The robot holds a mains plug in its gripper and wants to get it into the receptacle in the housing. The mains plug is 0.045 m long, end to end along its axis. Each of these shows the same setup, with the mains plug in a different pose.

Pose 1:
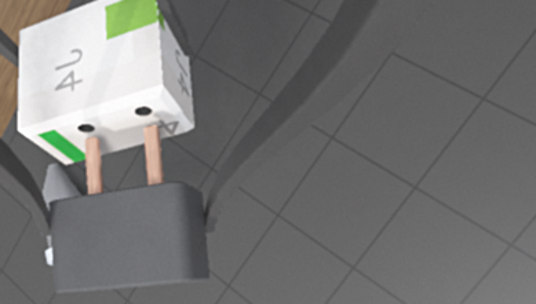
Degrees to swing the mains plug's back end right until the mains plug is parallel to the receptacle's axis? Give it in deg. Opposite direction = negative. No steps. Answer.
-2
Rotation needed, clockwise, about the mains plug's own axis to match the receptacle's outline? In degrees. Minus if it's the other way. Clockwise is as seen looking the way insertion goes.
-2
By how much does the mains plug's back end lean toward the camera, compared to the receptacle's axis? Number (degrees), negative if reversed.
-13

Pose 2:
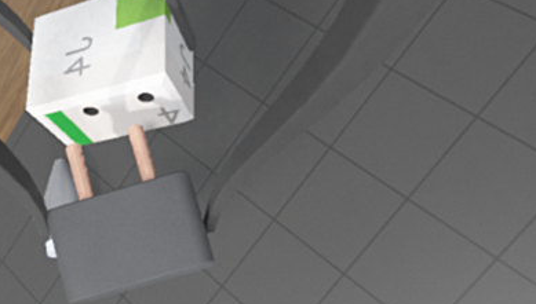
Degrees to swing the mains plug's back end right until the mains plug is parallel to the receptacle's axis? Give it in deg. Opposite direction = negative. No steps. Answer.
-17
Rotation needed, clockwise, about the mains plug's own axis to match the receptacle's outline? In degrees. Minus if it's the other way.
-16
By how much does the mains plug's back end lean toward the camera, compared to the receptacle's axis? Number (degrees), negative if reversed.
-11
